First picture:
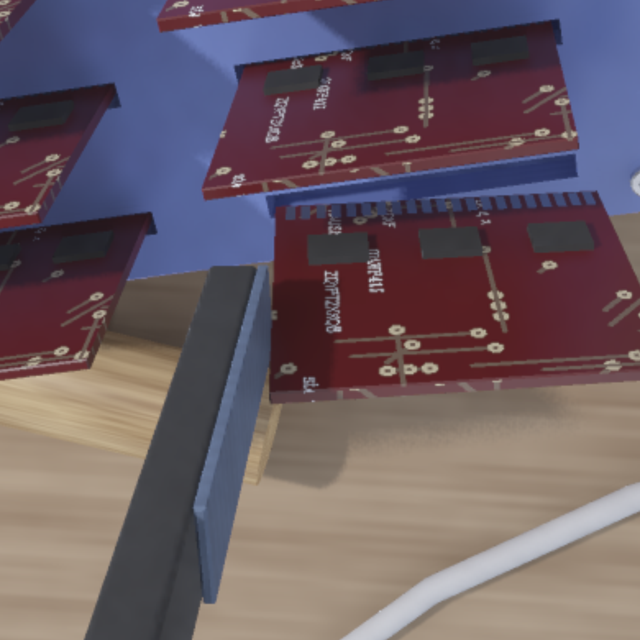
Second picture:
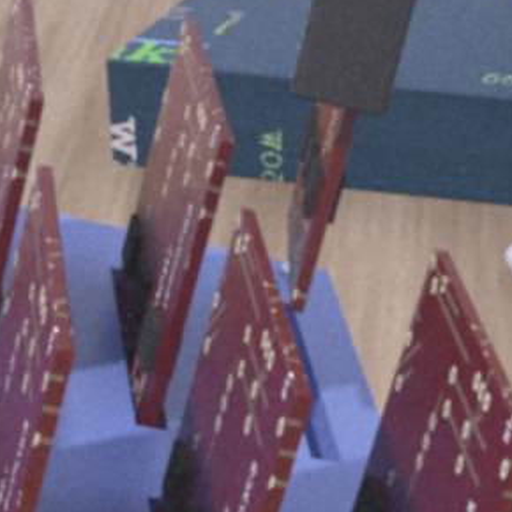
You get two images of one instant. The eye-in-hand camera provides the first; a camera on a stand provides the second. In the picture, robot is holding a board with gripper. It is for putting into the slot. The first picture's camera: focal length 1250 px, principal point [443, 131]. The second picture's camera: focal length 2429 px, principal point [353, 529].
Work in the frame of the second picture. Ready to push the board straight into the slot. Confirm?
Not yet. Swing the board's back end 6 degrees towards the camera, pivoting on its leading end. Roll it 9 degrees counterclockwise, as seen from its back end. Move the board 4.8 mm right and 2.0 mm towards the camera. Then guide it straight in.
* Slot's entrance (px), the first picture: [421, 186]
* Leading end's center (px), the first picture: [438, 203]
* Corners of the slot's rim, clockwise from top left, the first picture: [264, 195], [575, 153], [578, 177], [270, 218]
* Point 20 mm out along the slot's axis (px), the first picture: [419, 257]
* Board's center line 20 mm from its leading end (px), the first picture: [454, 281]
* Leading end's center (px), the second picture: [294, 261]
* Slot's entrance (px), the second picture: [301, 375]
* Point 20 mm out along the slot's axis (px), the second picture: [344, 229]
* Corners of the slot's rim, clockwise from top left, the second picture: [264, 298], [292, 304], [342, 463], [311, 457]
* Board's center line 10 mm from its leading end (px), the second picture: [315, 184]
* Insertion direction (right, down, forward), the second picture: [-0.27, 0.86, 0.44]
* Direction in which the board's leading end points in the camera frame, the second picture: [-0.26, 0.90, 0.35]
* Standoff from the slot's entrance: 13.4 mm
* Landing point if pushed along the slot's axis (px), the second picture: [265, 358]
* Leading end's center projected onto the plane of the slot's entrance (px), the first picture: [437, 158]
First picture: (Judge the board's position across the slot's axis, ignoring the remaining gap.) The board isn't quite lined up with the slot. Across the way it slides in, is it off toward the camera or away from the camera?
toward
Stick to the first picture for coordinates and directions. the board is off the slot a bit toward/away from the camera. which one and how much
toward, 4.6 mm
